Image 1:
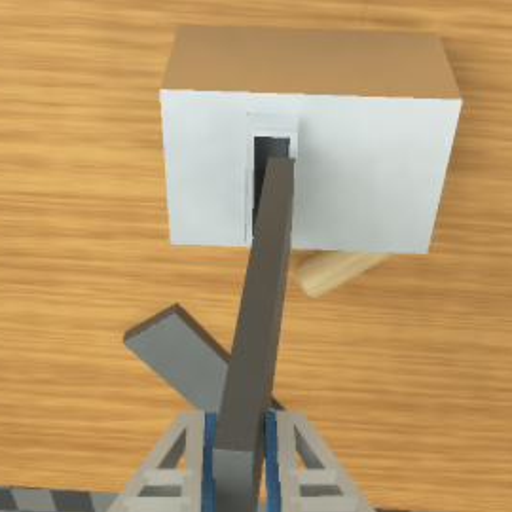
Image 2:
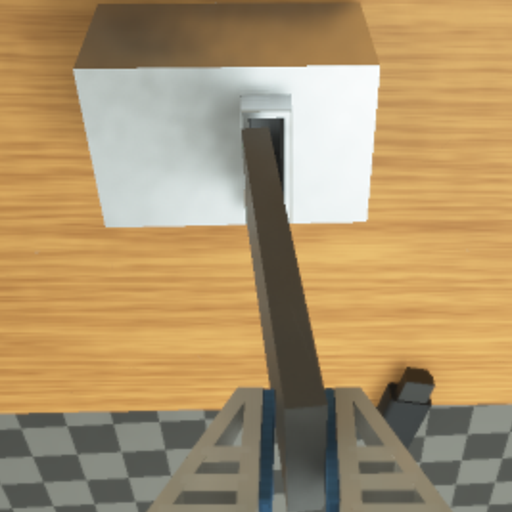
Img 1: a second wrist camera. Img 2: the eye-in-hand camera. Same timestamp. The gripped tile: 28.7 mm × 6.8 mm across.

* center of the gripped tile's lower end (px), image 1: (280, 205)
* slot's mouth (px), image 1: (270, 190)
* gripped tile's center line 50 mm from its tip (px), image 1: (260, 333)
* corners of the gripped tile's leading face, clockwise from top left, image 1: (268, 156), (295, 158), (290, 250), (266, 248)
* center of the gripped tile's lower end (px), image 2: (257, 177)
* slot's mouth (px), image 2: (267, 171)
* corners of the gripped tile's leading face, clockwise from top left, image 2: (241, 128), (268, 126), (271, 222), (247, 224)
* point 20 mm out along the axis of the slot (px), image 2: (269, 213)
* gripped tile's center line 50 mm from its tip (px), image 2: (278, 300)
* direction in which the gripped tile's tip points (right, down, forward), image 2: [-0.13, -0.68, 0.73]
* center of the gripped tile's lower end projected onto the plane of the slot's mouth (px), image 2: (257, 167)
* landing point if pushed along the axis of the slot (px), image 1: (280, 194)
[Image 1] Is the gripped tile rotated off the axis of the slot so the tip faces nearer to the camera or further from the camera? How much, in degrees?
nearer, 1°
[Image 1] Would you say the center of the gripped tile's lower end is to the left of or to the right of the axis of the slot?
right
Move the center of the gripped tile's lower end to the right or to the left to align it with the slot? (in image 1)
left
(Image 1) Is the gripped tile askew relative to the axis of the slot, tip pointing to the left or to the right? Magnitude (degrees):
right, 4°
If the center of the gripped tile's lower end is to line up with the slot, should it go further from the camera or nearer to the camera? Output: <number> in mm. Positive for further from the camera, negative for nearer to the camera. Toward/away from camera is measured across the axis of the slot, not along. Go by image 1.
-1.4
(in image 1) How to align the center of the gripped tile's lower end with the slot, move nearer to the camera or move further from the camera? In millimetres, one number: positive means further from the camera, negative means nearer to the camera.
-1.4
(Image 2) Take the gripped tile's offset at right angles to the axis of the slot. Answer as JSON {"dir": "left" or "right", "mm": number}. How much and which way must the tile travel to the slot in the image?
{"dir": "right", "mm": 2.8}
